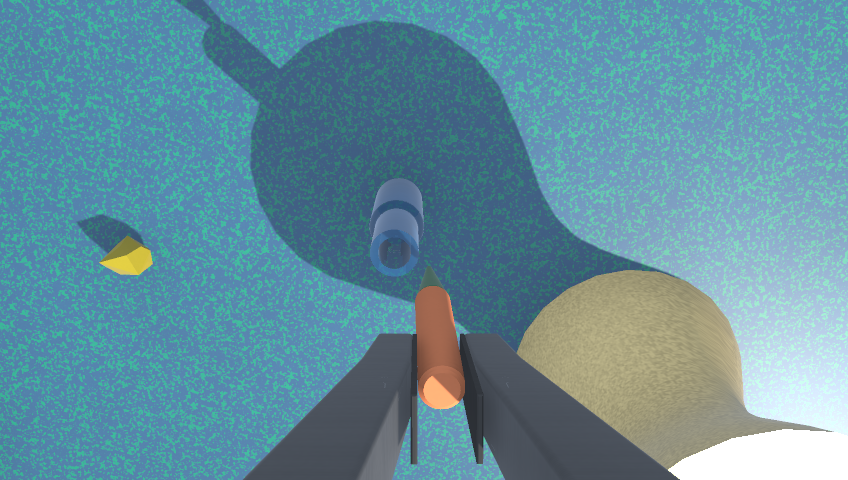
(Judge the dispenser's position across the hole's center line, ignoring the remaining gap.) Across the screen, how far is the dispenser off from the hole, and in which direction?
10 mm to the right
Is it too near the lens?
No
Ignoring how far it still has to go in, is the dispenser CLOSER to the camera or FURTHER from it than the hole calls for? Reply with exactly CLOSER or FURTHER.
FURTHER
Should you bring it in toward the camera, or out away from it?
In toward the camera
